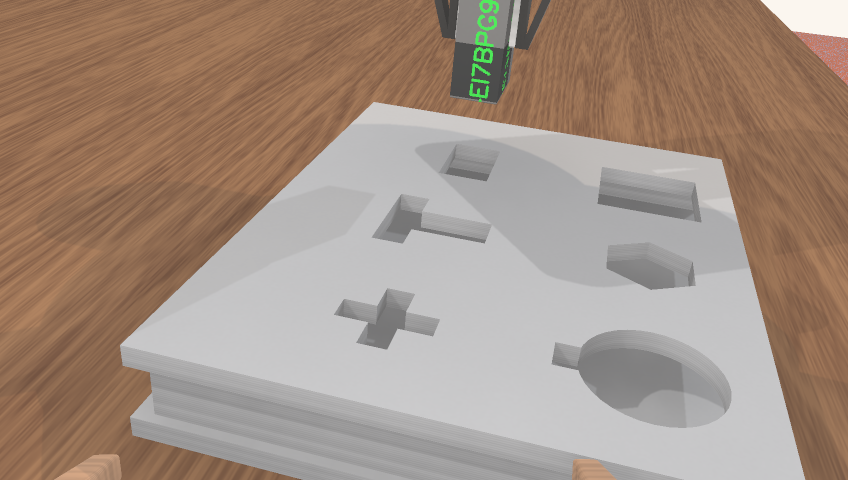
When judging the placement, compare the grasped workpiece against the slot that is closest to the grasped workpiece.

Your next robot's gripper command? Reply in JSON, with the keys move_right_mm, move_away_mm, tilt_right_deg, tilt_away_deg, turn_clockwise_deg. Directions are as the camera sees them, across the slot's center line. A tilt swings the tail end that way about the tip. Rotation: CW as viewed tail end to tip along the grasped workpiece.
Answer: {"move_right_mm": -0.3, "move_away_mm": -0.3, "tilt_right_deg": 0, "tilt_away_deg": 0, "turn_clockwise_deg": 0}
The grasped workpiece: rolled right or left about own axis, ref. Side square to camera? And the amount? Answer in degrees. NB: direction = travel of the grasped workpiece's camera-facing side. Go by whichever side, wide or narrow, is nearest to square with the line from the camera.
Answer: 8 degrees left
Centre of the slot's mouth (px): [470, 161]
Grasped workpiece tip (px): [480, 89]
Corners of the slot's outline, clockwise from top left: [456, 143], [500, 151], [486, 181], [438, 172]
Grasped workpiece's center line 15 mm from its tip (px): [487, 30]
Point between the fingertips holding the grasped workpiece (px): [486, 41]
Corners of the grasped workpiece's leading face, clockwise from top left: [466, 74], [509, 81], [496, 105], [449, 97]
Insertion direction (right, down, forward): [-0.08, 0.87, 0.48]
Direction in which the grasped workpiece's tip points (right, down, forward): [-0.08, 0.87, 0.48]
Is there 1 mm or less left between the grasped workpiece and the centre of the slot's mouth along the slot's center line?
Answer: No
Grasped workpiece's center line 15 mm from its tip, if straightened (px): [487, 30]
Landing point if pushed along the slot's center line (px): [472, 161]
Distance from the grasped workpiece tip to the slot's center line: 0.4 mm
